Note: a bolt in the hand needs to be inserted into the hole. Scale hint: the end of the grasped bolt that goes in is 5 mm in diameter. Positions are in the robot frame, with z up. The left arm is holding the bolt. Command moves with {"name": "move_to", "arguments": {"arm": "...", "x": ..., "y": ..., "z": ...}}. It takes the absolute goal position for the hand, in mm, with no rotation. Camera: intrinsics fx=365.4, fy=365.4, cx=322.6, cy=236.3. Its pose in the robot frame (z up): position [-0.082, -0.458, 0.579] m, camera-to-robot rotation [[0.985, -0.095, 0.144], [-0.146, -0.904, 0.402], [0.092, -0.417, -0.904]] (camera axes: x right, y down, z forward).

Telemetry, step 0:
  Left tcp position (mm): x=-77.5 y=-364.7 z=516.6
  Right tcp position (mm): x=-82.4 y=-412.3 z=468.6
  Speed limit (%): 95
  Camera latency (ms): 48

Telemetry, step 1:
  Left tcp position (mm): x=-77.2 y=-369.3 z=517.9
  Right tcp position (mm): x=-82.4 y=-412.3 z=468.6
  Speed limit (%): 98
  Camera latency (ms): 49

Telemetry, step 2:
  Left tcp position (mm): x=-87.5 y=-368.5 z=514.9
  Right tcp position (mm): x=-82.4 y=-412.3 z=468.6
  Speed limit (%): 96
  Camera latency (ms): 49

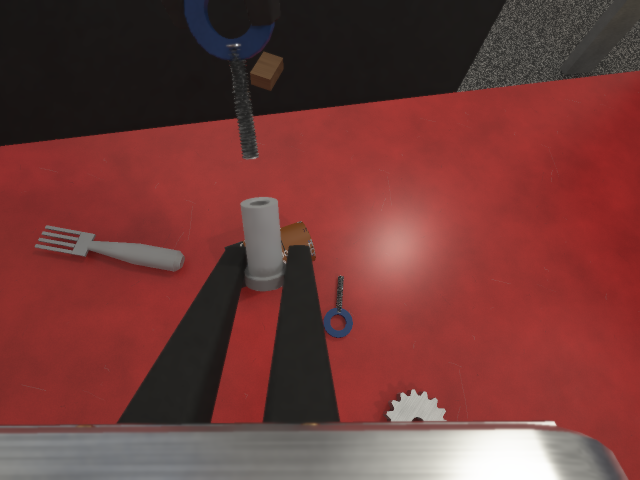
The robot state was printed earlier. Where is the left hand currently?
x=-87.5 y=-368.5 z=514.9
